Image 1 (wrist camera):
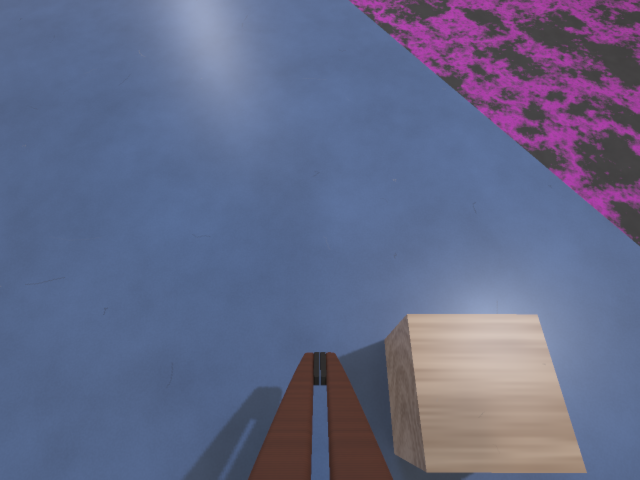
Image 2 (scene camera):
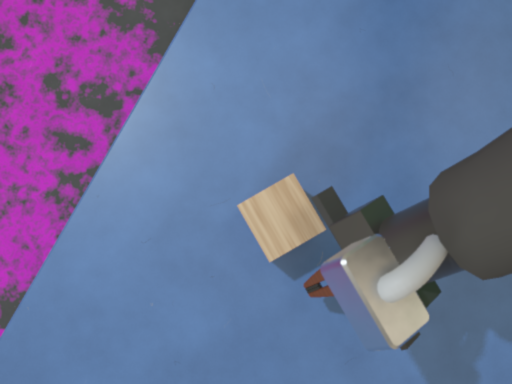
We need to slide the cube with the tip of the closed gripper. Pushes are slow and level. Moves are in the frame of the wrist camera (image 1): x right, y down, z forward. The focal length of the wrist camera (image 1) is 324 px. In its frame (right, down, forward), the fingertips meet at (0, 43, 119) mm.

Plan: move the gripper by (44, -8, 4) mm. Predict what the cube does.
It slides, and turns clockwise by about 25° (seen from above).

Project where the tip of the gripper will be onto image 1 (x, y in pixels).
(435, 330)

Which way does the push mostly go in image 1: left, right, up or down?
right

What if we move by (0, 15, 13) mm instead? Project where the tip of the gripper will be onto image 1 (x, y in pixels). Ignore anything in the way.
(319, 380)

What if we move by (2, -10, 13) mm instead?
(325, 319)

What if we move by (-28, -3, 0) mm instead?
(242, 347)
